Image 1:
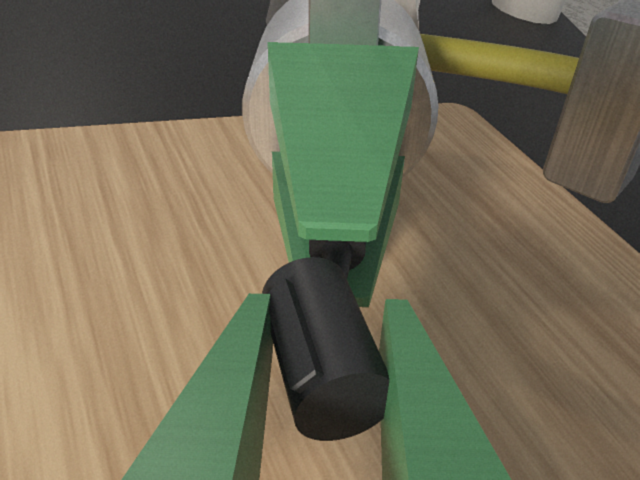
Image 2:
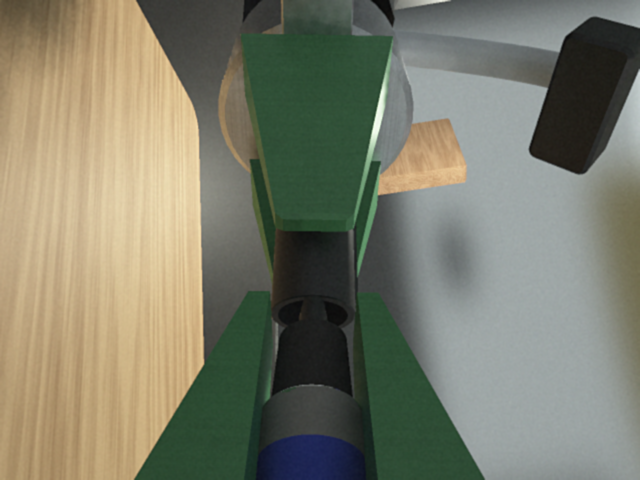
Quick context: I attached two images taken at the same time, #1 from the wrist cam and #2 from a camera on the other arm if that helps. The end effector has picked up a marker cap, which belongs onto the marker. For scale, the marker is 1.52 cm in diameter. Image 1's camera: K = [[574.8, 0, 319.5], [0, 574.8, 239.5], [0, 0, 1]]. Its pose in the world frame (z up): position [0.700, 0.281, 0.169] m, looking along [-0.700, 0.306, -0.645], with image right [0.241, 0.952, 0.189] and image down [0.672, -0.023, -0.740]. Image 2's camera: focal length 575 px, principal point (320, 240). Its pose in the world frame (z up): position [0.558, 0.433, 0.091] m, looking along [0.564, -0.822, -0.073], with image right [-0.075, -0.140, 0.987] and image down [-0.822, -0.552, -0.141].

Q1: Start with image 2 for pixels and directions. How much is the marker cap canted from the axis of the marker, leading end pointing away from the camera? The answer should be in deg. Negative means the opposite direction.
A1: 17
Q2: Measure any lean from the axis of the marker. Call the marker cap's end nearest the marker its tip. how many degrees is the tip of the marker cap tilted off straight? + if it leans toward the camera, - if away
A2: -17°
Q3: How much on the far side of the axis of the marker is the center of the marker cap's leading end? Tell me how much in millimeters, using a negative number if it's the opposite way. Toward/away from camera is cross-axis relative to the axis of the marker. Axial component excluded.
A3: 7.2
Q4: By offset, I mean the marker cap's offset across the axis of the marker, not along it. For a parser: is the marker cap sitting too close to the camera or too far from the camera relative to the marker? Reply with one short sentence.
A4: It is too far from the camera.
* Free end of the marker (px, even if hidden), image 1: (336, 282)
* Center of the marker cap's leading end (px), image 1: (304, 290)
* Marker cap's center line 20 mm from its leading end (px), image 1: (328, 358)
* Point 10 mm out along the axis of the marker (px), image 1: (335, 314)
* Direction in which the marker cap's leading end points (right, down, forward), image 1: [-0.26, -0.60, 0.75]
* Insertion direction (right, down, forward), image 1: [0.04, -0.63, 0.78]
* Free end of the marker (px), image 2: (313, 302)
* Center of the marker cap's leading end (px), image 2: (312, 316)
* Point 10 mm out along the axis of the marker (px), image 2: (313, 271)
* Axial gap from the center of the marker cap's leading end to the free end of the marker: 2.9 mm
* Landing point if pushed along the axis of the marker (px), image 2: (312, 325)
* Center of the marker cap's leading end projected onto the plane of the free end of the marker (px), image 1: (304, 281)
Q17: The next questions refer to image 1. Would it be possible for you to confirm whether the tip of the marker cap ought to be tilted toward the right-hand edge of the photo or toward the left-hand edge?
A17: It ought to be tilted toward the right-hand edge.
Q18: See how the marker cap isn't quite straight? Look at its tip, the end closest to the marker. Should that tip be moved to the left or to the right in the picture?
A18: Right
